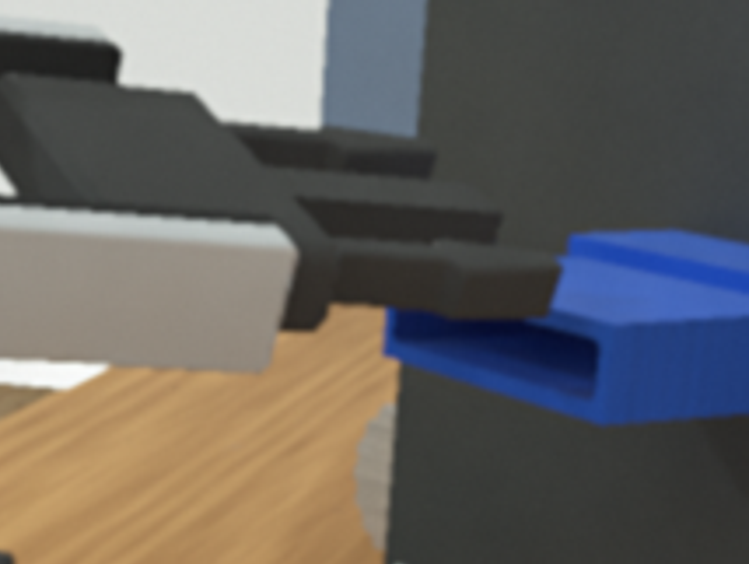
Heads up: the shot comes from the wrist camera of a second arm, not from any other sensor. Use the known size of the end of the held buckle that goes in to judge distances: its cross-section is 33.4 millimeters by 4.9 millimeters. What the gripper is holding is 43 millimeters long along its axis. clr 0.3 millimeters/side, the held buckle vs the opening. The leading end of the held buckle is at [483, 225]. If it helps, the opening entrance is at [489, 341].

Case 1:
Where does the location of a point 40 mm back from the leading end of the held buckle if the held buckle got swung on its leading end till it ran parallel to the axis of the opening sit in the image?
[89, 241]
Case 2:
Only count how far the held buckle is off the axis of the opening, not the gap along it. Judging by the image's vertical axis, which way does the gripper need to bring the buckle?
Down
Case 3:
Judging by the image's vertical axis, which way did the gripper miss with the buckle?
Up
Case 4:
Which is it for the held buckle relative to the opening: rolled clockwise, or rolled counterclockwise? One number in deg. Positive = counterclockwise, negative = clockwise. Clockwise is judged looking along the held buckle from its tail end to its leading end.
-16
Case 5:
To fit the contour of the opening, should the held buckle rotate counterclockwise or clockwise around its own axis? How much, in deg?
counterclockwise, 16 degrees
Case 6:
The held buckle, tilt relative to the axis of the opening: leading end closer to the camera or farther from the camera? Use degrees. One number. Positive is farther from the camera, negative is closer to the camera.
-5
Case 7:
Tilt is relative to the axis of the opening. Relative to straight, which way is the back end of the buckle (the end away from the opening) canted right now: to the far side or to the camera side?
Far side
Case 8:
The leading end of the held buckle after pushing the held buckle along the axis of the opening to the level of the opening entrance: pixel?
[522, 223]
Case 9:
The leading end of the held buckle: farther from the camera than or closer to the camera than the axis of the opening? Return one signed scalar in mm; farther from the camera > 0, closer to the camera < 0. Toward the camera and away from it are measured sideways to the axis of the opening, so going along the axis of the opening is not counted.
-5.3
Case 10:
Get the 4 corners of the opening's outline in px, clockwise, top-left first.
[396, 285], [601, 340], [594, 403], [391, 341]
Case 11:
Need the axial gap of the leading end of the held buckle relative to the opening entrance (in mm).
4.4 mm
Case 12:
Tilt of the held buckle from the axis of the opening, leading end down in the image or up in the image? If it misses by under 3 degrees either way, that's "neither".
down
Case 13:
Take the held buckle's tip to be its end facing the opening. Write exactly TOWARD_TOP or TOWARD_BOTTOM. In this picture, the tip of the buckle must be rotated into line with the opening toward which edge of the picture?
TOWARD_TOP
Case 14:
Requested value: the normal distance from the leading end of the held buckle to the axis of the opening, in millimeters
11.6 mm
